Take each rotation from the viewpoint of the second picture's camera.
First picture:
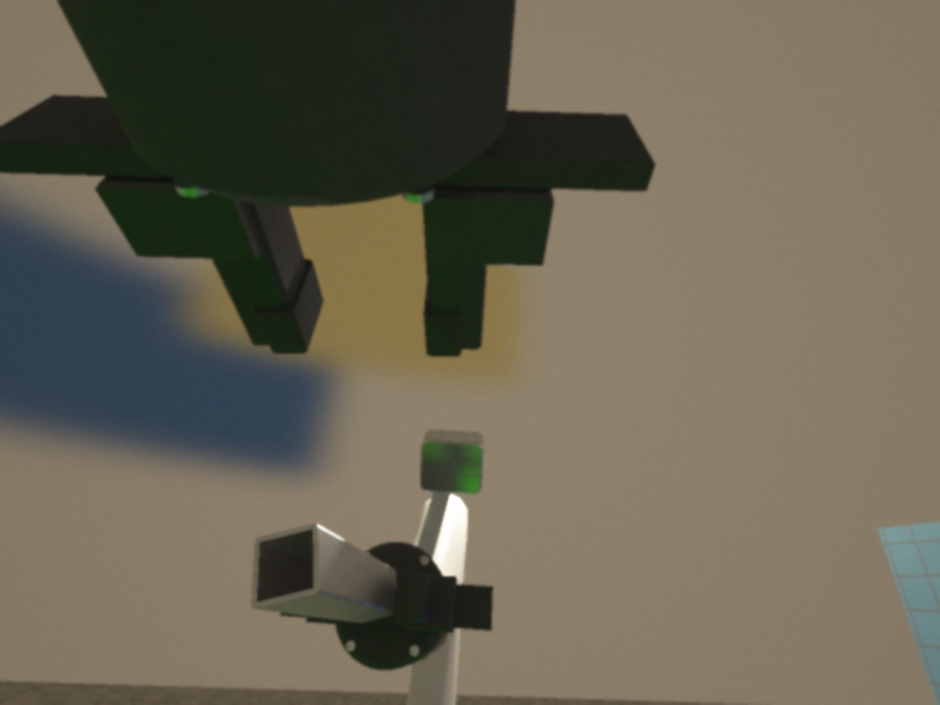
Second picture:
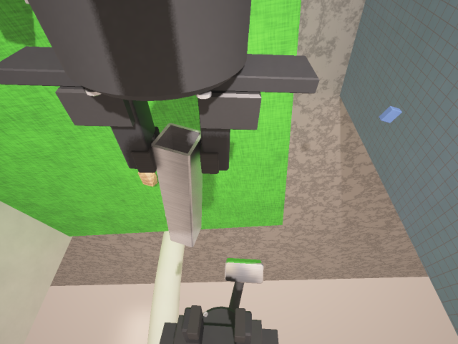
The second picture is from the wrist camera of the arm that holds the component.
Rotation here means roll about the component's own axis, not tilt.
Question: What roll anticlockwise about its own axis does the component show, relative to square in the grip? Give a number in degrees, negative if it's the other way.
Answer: -16

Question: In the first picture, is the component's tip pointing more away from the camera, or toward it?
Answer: toward

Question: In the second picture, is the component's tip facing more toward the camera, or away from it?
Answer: away
